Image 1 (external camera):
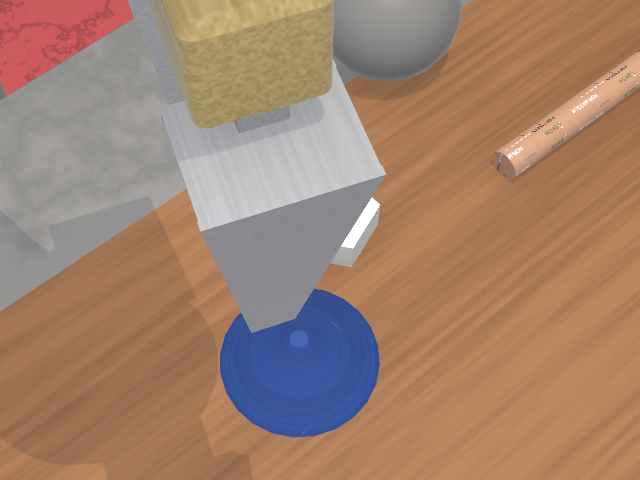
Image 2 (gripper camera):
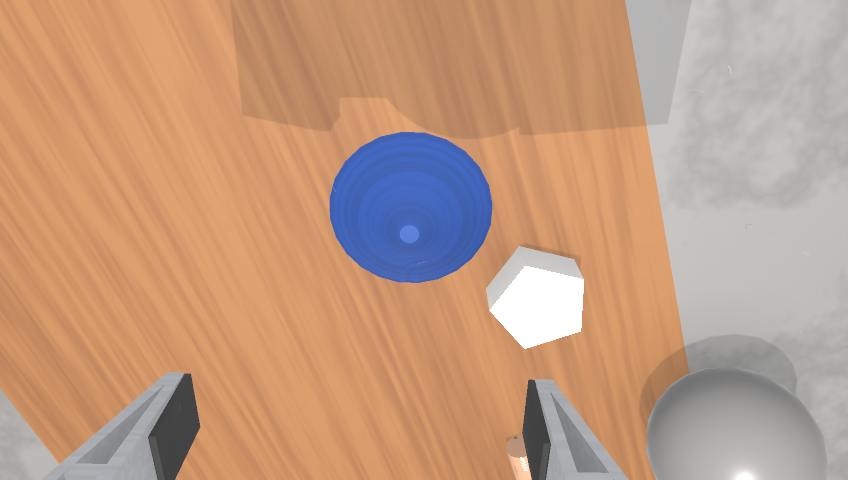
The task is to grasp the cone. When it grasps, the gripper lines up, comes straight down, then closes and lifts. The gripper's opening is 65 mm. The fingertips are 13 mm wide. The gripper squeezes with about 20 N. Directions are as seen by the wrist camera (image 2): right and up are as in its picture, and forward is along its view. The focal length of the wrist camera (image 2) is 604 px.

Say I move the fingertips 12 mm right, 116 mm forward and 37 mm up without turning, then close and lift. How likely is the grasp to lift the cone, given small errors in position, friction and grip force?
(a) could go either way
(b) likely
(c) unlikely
c

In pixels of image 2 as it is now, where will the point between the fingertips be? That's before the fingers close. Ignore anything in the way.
(422, 227)

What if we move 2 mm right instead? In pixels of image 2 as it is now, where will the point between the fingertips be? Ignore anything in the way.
(368, 403)

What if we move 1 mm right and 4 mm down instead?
(365, 423)

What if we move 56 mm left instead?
(76, 403)

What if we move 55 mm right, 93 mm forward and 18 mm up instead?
(546, 281)

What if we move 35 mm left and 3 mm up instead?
(183, 386)

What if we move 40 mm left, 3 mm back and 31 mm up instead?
(151, 244)

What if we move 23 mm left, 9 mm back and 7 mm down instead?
(232, 453)

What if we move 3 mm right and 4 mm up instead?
(374, 381)
